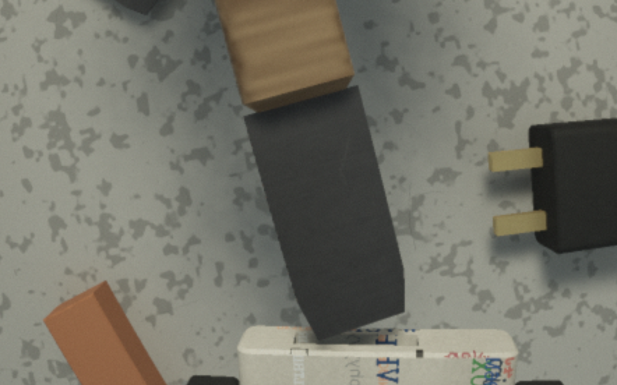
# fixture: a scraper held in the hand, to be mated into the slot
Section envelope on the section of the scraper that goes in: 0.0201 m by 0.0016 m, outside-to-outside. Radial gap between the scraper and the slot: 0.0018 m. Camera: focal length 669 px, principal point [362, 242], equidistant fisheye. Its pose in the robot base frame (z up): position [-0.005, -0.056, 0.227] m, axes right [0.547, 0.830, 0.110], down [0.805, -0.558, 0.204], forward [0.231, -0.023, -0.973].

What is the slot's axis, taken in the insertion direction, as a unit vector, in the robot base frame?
[0.83, -0.56, -0.06]
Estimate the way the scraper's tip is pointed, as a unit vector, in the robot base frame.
[0.95, -0.32, -0.04]
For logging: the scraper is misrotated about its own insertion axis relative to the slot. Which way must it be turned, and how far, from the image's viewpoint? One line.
clockwise 14.7 degrees
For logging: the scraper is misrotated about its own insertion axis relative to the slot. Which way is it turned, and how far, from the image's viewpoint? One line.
counterclockwise 14.7 degrees
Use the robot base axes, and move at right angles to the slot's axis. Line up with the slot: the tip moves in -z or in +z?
-z
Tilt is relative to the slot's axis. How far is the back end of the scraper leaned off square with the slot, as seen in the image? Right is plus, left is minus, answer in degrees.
-14.9°
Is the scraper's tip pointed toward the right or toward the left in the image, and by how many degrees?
Toward the right, 14.9°
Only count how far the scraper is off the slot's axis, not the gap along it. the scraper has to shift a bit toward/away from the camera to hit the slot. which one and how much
away, 4.6 mm
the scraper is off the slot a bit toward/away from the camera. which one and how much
toward, 4.6 mm
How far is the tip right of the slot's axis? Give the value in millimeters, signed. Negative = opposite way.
+1.0
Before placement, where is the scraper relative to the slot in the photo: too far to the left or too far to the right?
It's too far to the right.
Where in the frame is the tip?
[361, 325]
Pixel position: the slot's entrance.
[356, 339]
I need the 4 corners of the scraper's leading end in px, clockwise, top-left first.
[317, 339], [403, 310], [405, 312], [318, 340]
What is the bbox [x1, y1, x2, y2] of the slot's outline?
[293, 332, 419, 345]
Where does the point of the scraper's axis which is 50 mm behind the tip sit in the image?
[288, 54]
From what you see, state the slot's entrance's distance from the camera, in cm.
12.9 cm
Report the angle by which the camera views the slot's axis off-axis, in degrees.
66.2°
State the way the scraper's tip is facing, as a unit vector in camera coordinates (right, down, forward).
[0.24, 0.93, 0.26]
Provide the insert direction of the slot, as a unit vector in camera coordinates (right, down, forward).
[-0.02, 0.96, 0.27]
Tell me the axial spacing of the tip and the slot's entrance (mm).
4.8 mm
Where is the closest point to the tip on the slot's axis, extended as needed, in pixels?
[356, 316]
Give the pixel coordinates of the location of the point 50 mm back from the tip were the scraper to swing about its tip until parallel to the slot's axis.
[366, 45]
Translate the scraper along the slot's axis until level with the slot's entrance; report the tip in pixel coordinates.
[361, 349]
